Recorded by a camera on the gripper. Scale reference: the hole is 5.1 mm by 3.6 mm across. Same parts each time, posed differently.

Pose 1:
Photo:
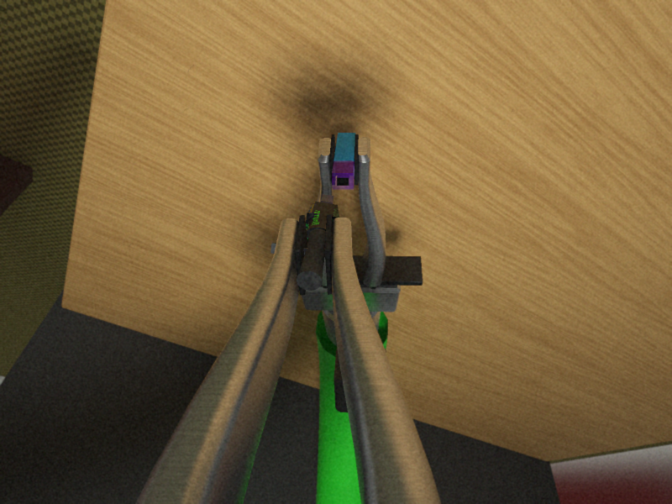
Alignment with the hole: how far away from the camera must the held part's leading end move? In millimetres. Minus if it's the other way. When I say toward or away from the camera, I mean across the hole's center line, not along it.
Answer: 2
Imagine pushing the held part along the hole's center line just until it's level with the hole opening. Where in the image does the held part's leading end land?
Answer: x=331, y=176
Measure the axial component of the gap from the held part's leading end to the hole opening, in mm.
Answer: 18 mm

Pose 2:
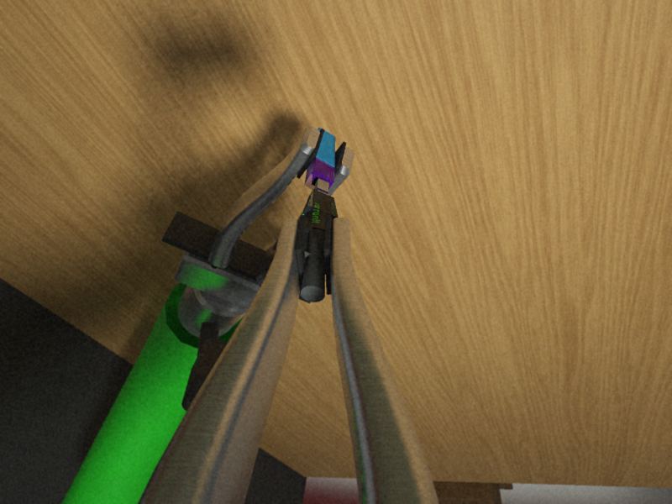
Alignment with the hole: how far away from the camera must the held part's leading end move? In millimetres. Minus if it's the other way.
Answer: 2
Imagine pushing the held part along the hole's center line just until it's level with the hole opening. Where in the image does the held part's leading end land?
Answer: x=322, y=179
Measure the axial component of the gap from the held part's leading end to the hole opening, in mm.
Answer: 3 mm
